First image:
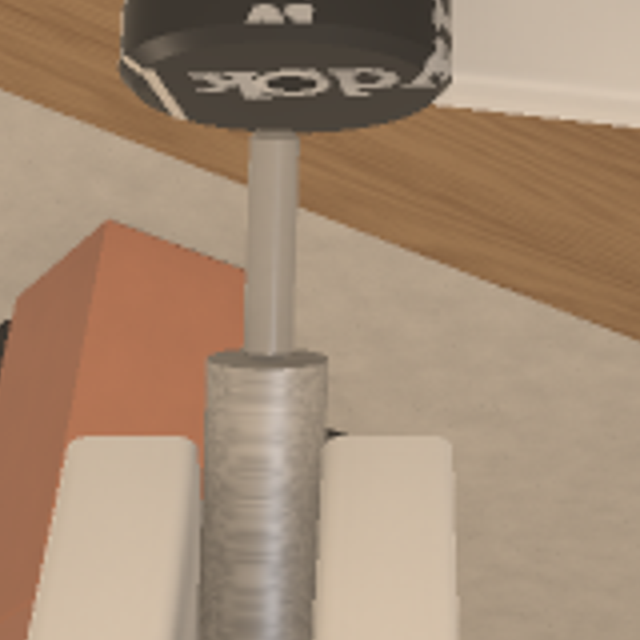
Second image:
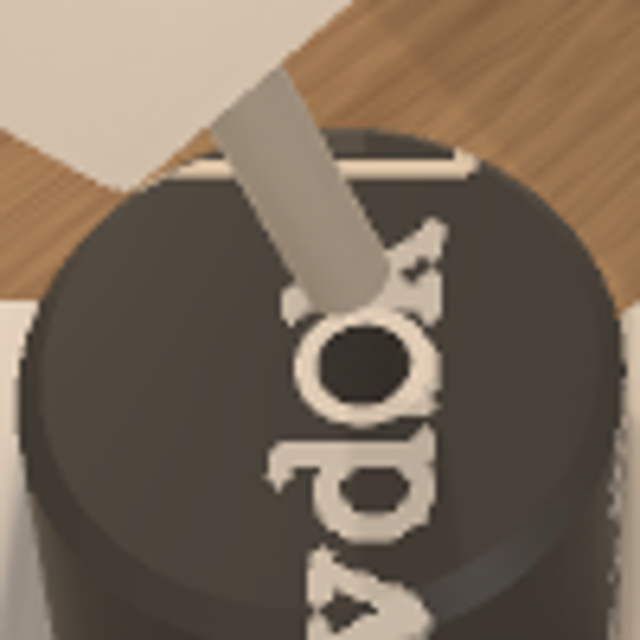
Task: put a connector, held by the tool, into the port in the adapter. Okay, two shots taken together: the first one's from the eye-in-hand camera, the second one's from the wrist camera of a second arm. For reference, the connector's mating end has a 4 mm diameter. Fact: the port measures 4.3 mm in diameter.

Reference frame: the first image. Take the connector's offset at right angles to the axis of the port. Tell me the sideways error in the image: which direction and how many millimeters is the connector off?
Left, 1 mm
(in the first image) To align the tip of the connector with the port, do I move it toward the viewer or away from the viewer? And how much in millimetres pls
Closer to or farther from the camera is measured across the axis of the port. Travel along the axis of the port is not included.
1 mm toward
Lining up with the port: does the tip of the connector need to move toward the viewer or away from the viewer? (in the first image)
Toward
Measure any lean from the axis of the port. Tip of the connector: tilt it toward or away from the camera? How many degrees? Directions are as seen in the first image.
Away, 19°
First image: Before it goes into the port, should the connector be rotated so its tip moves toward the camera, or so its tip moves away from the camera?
It should be rotated so its tip moves away from the camera.
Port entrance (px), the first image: (291, 83)
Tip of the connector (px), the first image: (274, 130)
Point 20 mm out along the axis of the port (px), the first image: (284, 333)
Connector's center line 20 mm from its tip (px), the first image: (267, 383)
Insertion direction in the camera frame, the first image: [-0.01, -0.91, 0.42]
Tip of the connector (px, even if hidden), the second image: (352, 287)
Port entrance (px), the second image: (363, 365)
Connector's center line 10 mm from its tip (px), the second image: (269, 138)
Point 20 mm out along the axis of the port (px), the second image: (346, 65)
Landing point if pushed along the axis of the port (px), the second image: (356, 340)
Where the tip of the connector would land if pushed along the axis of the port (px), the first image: (276, 85)
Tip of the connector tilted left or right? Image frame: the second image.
Right
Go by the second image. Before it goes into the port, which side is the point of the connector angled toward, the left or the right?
It's angled toward the right.
